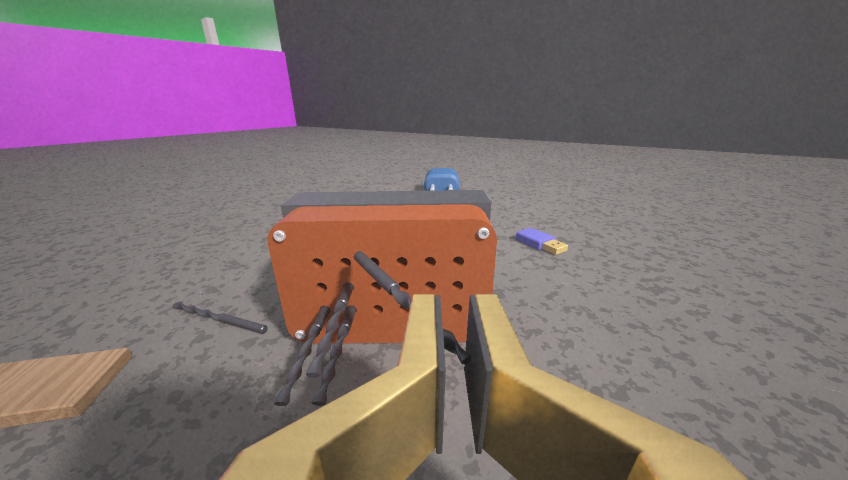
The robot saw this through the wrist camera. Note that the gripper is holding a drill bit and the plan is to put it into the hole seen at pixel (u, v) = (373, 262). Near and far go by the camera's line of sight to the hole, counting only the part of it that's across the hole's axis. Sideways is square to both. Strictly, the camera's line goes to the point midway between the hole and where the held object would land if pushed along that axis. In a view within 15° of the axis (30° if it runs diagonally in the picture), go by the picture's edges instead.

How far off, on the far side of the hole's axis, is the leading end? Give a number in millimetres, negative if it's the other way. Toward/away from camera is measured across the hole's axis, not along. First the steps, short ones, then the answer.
Leading end at (358, 255), hole at (373, 262)
Gap along the axis ≈ 8.2 mm
Pushed straight in, it lands at (362, 246)
Its miss has a component of 11.9 px nearer to the camera
Scale that way ≈ 2.29 px/mm
Offset = 11.9 / 2.29 = 5.2 mm
Final answer: -5.2
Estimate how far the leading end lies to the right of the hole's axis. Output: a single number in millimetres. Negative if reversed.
-6.1
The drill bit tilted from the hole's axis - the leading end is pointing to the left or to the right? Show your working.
Leading end at (358, 255)
50 mm back along its center line: (439, 332)
If it were straight, that would be at (315, 358)
The difference has a component of 110.0 px to the right
At about 4.33 px/mm, that's 110.0 / 4.33 = 25.4 mm
Its rear end leans asin(25.4 / 50) = 31° that way, so its leading end points to the left
Final answer: Left
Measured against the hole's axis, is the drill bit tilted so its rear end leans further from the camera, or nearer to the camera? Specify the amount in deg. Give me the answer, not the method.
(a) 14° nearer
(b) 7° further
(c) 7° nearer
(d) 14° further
a
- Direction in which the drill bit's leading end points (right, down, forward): [-0.55, -0.33, 0.77]
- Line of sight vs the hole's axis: 29°
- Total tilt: 33°
